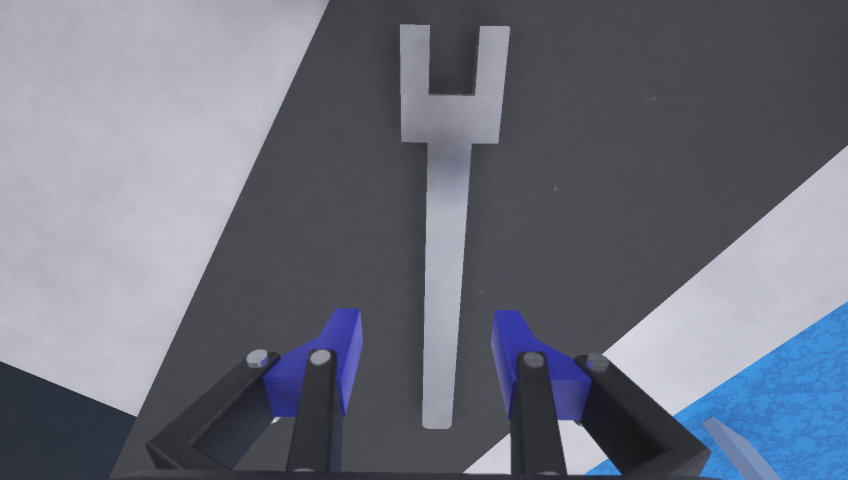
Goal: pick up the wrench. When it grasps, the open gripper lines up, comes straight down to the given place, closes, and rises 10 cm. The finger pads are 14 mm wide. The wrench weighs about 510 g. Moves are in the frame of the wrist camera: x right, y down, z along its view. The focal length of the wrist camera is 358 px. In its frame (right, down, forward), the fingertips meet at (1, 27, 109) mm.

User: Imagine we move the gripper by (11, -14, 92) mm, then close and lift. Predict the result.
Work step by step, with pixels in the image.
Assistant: Open fingertips: (409, 262) and (480, 263)
Their height above the table: 2 mm
Way in: clear.
The fingers overlap it by 9 mm from their tips.
Width at the pads: 19 mm
Once gripped, the pads press on it head-on.
Weight: about 510 g
Center of mass: (443, 258), 6 mm horizontally from the middle of where it's gripped
The pads can hold that.
Answer: It's held firmly, and lifts cleanly.
